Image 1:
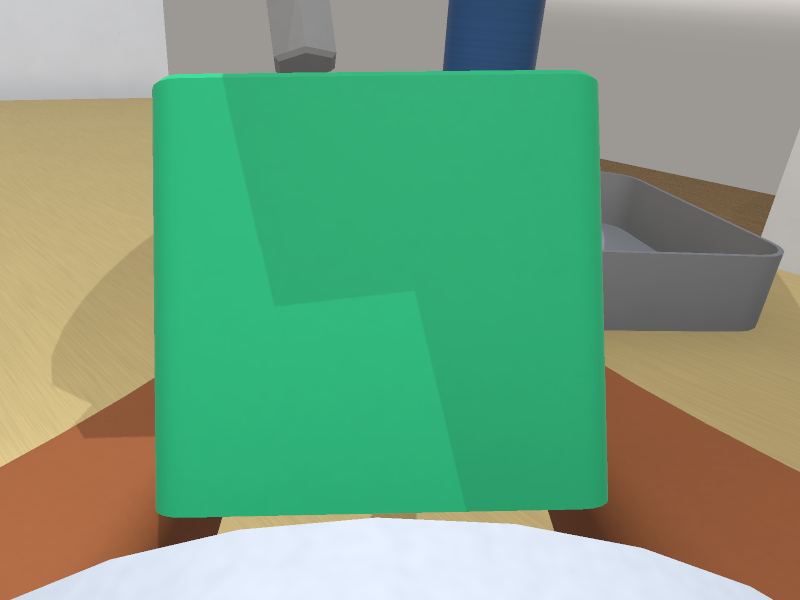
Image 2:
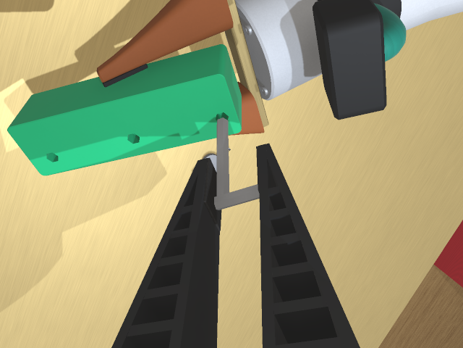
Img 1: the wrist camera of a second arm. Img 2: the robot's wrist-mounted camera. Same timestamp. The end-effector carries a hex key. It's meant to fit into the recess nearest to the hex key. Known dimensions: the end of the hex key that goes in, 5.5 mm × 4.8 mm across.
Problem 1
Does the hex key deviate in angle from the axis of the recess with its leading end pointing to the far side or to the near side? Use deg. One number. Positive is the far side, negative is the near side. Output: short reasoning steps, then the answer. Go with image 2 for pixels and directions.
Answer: Leading end at [222, 121]
30 mm back along its center line: [222, 170]
If it were straight, that would be at [219, 164]
The difference has a component of 6.0 px to the far side
At about 1.91 px/mm, that's 6.0 / 1.91 = 3.1 mm
Its back end leans asin(3.1 / 30) = 6° that way, so its leading end points to the near side
=> -6

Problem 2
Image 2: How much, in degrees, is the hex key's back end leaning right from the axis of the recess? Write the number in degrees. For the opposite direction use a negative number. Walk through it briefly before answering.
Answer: Leading end at [222, 121]
30 mm back along its center line: [222, 170]
If it were straight, that would be at [219, 164]
The difference has a component of 3.3 px right
At about 2.5 px/mm, that's 3.3 / 2.5 = 1.3 mm
Its back end leans asin(1.3 / 30) = 2° that way, so its leading end points left
=> 2

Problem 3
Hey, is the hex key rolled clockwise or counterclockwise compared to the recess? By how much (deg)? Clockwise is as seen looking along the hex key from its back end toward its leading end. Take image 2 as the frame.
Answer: counterclockwise, 8°

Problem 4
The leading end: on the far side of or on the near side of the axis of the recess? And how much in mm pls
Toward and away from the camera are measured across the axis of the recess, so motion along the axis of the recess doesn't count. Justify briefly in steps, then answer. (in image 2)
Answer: Image 2: leading end at [222, 121], recess at [222, 118]
Image 1: leading end at [305, 66], recess at [307, 106]
Let g be the gap along the axis, d the offset away from image 2's camera, and s the offset to the right in image 2
s ≈ 0.3 mm
In image 2 it looks 1.7 mm out along the axis: 0.56 g + 0.83 d = 1.7
In image 1 it looks 3.0 mm out along the axis: 0.94 g - 0.15 d + 0.3 s = 3.0
Solving: g = 3.1 mm, d = 0.0 mm
=> 0.0 mm
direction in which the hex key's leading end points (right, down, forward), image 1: [0.13, 0.99, -0.01]
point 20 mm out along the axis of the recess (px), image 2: [220, 144]
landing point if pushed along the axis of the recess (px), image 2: [222, 118]
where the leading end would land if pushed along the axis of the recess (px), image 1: [306, 105]
